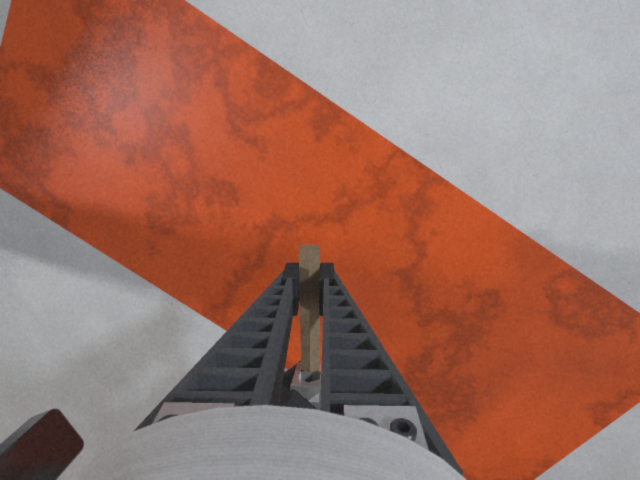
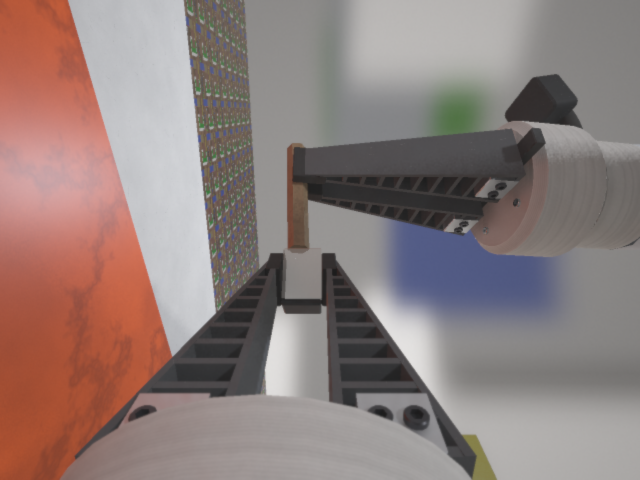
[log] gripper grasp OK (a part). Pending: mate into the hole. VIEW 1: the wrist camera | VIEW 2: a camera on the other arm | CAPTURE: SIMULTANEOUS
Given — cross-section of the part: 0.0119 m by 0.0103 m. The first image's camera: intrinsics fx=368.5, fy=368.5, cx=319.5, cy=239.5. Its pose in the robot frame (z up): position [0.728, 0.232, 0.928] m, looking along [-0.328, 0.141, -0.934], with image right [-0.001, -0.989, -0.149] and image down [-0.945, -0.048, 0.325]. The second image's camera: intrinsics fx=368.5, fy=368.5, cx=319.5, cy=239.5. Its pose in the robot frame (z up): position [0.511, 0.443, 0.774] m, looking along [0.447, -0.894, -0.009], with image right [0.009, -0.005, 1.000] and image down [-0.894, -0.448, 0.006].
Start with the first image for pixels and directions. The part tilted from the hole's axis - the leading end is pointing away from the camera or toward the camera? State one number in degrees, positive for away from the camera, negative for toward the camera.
-3
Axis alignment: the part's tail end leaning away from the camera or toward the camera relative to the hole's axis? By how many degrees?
away, 3°
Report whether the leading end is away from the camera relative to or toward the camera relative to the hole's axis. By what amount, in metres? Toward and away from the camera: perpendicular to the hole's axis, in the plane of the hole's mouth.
away, 0.0027 m
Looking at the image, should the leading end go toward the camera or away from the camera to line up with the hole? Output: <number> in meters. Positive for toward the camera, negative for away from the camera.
0.0027
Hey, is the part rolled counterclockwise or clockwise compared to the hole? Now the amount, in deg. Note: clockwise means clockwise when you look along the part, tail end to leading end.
counterclockwise, 7°
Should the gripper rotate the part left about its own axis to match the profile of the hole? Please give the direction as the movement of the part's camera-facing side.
yes
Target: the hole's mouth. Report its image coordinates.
(309, 374)
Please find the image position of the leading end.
(310, 366)
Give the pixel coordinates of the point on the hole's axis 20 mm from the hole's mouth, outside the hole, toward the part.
(309, 343)
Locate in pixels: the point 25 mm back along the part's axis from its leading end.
(310, 325)
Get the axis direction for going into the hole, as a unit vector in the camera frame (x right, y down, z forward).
[0.00, 0.95, 0.32]
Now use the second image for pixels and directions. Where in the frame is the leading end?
(298, 249)
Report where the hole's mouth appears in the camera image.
(303, 254)
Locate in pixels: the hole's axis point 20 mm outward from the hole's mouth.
(304, 222)
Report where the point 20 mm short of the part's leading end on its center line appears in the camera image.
(297, 217)
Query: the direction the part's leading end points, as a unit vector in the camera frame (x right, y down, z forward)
[0.04, 0.90, -0.44]
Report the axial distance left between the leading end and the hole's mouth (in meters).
0.0033 m
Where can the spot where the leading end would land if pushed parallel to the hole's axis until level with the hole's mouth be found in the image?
(298, 254)
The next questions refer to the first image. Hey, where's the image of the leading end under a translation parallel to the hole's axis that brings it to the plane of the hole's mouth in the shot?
(310, 371)
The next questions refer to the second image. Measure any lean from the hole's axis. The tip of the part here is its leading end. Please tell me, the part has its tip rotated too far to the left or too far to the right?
Too far to the right.
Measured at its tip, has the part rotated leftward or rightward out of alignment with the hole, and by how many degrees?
Rightward, 2°
